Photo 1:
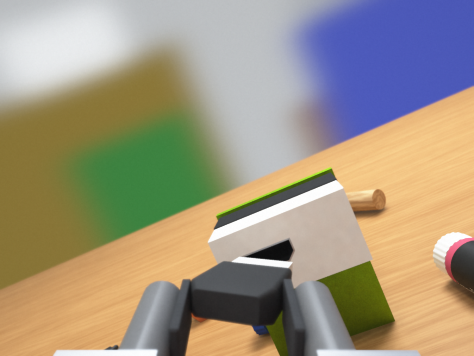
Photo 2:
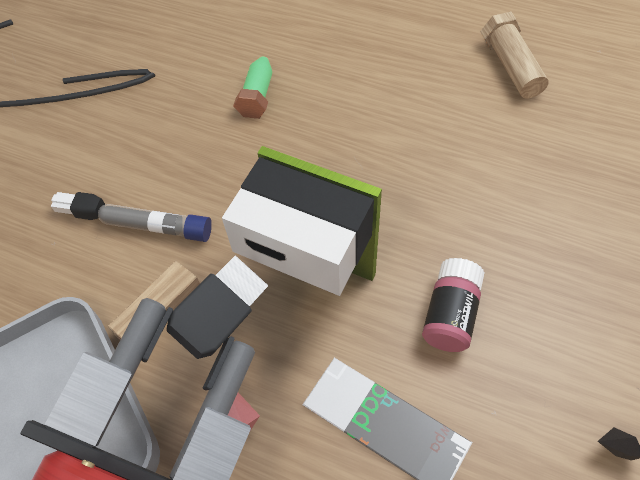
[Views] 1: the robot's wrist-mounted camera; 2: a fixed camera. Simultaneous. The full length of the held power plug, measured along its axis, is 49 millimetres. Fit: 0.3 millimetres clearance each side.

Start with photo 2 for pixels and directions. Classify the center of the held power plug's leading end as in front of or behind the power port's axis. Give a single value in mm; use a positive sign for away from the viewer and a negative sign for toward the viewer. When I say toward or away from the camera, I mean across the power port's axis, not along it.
-0.8
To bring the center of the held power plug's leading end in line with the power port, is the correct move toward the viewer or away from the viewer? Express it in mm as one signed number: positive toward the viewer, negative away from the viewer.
-0.8
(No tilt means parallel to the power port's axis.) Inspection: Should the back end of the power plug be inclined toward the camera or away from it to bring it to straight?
The back end should be inclined 11° away from the camera.
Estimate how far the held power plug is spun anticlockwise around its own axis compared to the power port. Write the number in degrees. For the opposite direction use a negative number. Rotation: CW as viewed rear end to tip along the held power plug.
-24
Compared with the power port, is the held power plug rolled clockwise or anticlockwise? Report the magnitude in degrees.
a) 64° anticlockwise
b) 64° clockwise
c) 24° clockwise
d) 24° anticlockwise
c
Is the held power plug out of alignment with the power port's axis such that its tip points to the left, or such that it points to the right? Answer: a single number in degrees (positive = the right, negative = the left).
11
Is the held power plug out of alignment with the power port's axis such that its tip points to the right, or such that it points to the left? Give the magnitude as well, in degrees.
Right, 11°
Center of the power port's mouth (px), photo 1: (268, 257)
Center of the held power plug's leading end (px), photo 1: (265, 269)
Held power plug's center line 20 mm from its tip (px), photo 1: (252, 281)
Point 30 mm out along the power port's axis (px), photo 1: (267, 287)
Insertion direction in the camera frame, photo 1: [0.10, -0.16, 0.98]
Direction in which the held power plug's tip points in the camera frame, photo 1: [0.30, 0.02, 0.95]
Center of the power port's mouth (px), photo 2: (265, 250)
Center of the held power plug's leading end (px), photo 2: (249, 273)
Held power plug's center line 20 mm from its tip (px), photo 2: (224, 299)
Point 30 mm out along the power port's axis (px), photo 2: (236, 299)
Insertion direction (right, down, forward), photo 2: [0.44, -0.79, 0.43]
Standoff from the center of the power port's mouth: 15.4 mm
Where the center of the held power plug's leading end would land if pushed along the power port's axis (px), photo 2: (263, 249)
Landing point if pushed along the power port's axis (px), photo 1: (266, 255)
